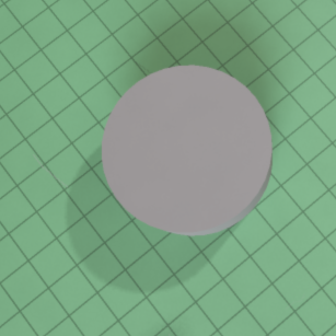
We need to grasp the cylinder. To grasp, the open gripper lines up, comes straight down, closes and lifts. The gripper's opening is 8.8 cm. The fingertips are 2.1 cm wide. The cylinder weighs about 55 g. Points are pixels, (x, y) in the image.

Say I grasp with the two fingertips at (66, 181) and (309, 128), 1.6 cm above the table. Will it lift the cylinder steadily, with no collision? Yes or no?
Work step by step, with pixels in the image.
Way in: clear.
The fingers overlap it by 0.7 cm from their tips.
Width at the pads: 5.8 cm
Once gripped, the pads press on it head-on.
Weight: about 55 g
Center of mass: (191, 152), 0.2 cm horizontally from the middle of where it's gripped
The pads can hold that.
Answer: Yes
